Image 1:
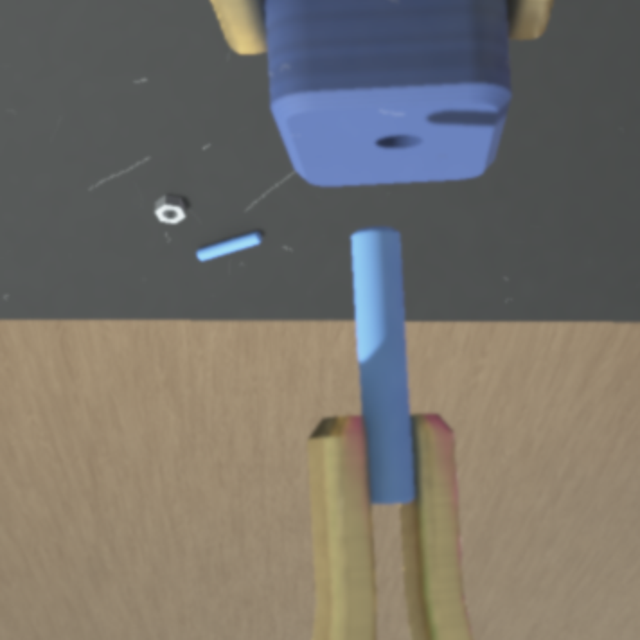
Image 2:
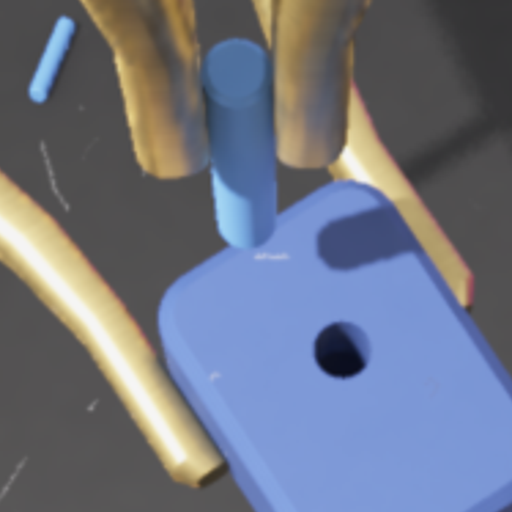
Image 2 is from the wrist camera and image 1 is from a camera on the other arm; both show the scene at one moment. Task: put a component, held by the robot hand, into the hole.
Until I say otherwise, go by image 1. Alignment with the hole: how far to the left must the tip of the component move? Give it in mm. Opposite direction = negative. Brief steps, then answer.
Tip at (375, 230), hole at (399, 141)
Gap along the axis ≈ 11.5 mm
Pushed straight in, it lands at (369, 114)
Its miss has a component of 28.2 px to the left
Scale that way ≈ 9.71 px/mm
Offset = 28.2 / 9.71 = 2.9 mm
So: -2.9
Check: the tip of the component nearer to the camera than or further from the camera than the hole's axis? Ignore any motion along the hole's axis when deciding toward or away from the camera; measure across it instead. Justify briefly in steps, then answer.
Image 1: tip at (375, 230), hole at (399, 141)
Image 2: tip at (247, 222), hole at (342, 350)
Let g be the gap along the axis, d the offset away from image 1's camera, and s the offset to the right in image 1
s ≈ -2.9 mm
In image 1 it looks 8.3 mm out along the axis: 0.96 g + 0.27 d = 8.3
In image 2 it looks 9.4 mm out along the axis: 0.3 g - 0.76 d + 0.58 s = 9.4
Solving: g = 11.5 mm, d = -10.1 mm
So: nearer
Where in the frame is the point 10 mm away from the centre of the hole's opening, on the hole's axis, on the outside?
(404, 234)
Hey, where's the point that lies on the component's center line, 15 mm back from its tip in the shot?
(384, 382)
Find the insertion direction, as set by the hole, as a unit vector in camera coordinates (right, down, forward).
[-0.06, -1.00, 0.01]
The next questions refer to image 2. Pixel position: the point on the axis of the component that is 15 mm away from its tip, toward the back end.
(242, 145)
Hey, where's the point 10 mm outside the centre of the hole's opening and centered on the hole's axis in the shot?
(345, 313)
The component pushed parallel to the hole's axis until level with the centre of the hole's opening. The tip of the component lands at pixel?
(251, 271)
